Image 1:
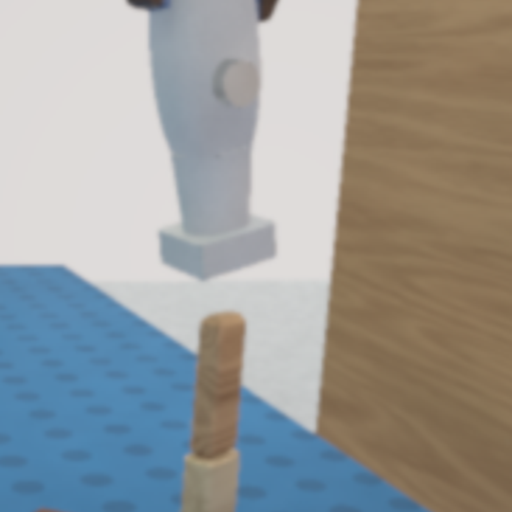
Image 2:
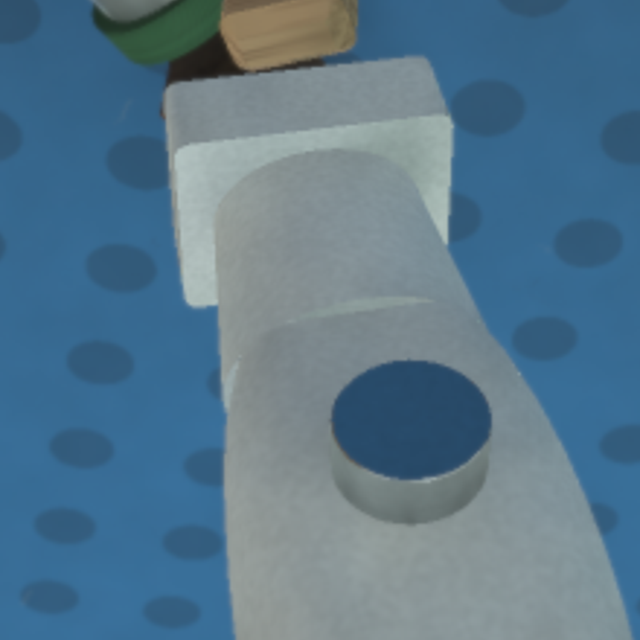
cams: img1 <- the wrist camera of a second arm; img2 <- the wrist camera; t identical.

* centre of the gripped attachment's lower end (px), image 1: (219, 260)
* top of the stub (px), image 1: (224, 313)
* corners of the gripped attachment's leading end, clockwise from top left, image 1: (158, 263), (233, 240), (279, 256), (202, 282)
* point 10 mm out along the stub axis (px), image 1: (227, 275)
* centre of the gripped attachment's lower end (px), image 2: (300, 148)
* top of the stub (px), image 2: (287, 44)
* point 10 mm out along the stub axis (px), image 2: (280, 110)
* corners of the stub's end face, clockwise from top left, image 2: (237, 40), (325, 20), (336, 49), (249, 68)
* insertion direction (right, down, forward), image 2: [-0.05, -0.63, 0.77]
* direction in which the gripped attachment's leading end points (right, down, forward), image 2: [-0.27, -0.58, 0.77]
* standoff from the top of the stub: 14 mm
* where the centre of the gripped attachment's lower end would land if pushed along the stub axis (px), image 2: (308, 55)
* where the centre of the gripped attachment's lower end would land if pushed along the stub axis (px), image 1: (214, 313)
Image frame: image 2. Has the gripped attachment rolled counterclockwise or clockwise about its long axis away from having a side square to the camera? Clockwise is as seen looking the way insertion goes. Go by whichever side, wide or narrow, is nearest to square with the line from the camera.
clockwise
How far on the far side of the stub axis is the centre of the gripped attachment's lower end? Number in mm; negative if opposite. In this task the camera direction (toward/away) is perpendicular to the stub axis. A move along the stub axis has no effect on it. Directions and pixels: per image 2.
1
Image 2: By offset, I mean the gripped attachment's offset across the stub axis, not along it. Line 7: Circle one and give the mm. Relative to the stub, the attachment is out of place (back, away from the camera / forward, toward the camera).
Back, away from the camera, 1 mm
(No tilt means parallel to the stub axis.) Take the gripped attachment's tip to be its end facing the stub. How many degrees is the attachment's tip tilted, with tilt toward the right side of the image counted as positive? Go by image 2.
-12.3°
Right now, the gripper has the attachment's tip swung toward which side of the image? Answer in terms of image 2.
Left
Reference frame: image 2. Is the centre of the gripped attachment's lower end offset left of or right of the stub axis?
right
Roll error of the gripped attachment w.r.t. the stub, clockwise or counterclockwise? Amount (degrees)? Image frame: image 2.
clockwise, 17.5°
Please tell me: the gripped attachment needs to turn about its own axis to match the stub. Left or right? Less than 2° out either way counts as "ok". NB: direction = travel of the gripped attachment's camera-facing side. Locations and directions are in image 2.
left
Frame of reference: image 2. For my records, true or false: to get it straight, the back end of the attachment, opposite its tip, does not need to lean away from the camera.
False
